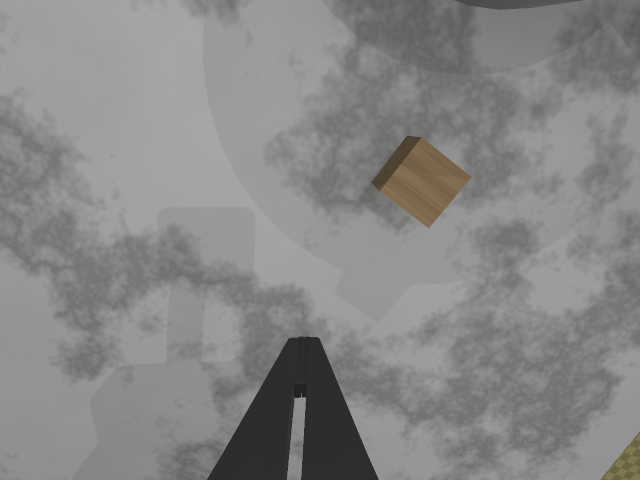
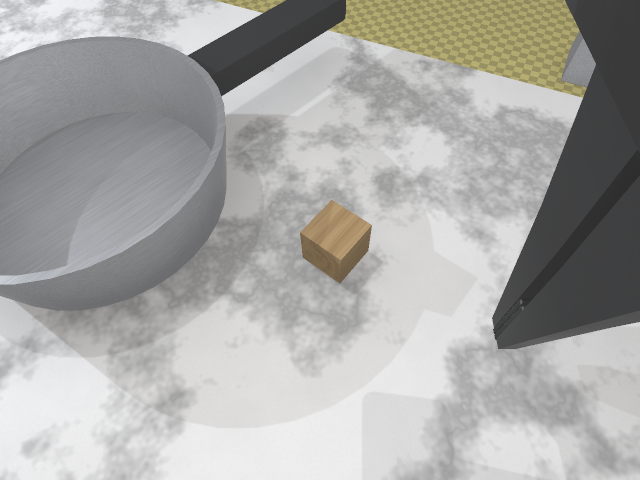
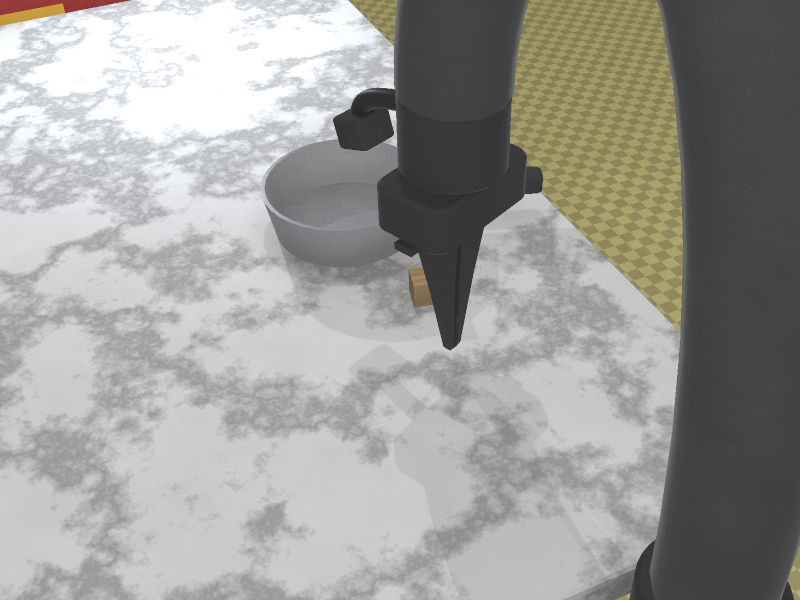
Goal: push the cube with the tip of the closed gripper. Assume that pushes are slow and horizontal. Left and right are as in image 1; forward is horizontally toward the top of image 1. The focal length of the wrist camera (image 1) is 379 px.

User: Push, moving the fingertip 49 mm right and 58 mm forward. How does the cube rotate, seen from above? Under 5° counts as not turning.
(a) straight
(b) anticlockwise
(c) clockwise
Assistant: b

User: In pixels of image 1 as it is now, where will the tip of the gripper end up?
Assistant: (437, 202)

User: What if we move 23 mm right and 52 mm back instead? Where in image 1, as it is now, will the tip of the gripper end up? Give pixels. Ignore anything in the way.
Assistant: (357, 445)

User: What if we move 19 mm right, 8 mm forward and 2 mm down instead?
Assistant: (352, 321)

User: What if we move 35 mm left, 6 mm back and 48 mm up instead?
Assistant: (177, 451)
